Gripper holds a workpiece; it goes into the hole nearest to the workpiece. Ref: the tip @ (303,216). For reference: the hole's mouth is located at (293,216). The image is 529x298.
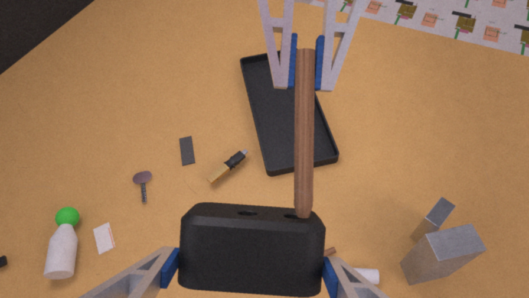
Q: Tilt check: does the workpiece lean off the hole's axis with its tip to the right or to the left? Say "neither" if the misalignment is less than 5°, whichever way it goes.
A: neither
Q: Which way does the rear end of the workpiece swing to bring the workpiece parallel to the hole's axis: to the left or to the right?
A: Right
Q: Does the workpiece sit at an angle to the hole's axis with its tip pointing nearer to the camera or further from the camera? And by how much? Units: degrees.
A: 0°
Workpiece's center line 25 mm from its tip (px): (304,143)
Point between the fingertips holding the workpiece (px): (303,89)
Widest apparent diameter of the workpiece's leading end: 12 px
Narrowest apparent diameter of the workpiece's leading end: 3 px
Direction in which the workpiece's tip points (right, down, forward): [-0.01, 1.00, 0.04]
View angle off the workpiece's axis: 77°
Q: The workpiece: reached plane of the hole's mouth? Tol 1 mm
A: Yes
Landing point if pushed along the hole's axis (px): (303,217)
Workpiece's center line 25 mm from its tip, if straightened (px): (308,143)
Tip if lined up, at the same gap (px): (293,215)
